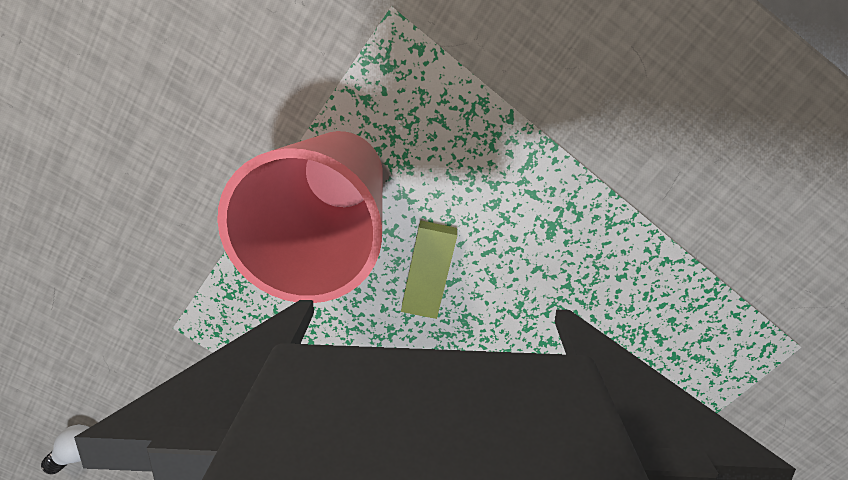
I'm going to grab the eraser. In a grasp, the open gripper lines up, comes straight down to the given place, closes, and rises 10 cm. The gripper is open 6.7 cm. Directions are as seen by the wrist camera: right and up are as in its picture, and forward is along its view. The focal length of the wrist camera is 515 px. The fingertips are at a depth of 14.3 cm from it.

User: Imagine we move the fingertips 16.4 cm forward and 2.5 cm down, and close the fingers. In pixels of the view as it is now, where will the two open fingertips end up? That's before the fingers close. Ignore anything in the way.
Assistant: (372, 312) and (485, 316)

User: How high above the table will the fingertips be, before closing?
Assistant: 0.5 cm

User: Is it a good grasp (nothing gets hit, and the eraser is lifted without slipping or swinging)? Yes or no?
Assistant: No

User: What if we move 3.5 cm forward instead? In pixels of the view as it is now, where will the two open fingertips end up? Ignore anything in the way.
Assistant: (335, 293) and (529, 300)

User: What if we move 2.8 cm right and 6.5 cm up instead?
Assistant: (415, 71) and (658, 77)

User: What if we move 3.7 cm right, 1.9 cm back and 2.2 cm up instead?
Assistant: (450, 225) and (731, 234)
